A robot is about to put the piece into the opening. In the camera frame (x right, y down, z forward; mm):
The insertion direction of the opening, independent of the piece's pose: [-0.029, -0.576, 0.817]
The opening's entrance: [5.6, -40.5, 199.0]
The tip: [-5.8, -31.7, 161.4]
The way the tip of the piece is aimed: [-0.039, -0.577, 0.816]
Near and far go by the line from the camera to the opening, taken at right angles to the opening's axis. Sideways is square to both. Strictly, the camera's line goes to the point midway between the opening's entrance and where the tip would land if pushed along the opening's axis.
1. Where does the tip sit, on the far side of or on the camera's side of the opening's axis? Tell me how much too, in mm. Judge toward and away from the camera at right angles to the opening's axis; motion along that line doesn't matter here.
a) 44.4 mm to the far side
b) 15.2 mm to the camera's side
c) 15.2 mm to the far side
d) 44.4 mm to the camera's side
b
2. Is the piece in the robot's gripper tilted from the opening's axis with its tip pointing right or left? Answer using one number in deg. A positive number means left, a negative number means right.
0.6
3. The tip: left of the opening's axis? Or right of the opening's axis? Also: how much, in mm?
left, 11.4 mm
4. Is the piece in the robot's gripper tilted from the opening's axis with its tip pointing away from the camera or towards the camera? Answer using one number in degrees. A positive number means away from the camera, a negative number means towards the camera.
-0.1
